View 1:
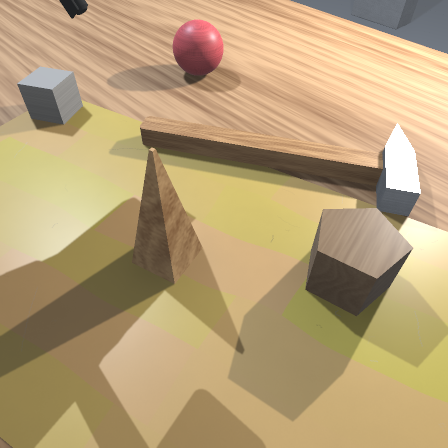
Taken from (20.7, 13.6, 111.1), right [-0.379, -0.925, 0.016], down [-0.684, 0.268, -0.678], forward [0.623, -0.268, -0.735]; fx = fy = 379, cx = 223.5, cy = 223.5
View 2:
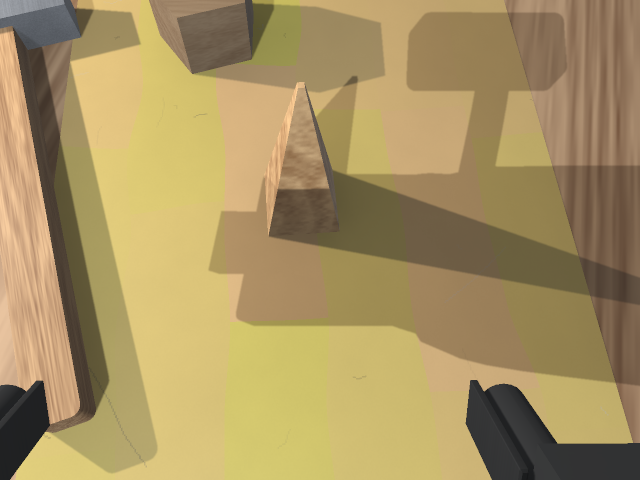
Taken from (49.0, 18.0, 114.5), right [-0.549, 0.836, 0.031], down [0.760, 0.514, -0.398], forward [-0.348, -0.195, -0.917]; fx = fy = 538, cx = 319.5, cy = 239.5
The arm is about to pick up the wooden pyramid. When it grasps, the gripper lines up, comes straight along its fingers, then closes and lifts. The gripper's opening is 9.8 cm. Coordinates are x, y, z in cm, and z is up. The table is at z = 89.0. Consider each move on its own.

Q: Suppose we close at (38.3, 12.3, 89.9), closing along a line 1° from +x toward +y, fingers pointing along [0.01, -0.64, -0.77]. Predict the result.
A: It slips out as the fingers close.

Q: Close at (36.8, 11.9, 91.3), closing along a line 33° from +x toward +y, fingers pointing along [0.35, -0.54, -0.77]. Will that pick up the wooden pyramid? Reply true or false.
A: false

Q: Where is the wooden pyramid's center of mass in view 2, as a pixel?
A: (301, 178)

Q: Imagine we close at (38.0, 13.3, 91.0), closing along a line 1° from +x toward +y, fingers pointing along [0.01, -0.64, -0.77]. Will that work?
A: No

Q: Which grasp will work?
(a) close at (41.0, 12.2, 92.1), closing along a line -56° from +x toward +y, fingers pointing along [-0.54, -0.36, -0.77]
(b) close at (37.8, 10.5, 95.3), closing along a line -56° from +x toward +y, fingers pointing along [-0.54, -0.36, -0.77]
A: (b)

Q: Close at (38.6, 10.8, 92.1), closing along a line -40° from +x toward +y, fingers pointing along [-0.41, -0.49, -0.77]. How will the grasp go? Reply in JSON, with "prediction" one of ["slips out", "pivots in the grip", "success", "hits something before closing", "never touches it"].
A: {"prediction": "success"}
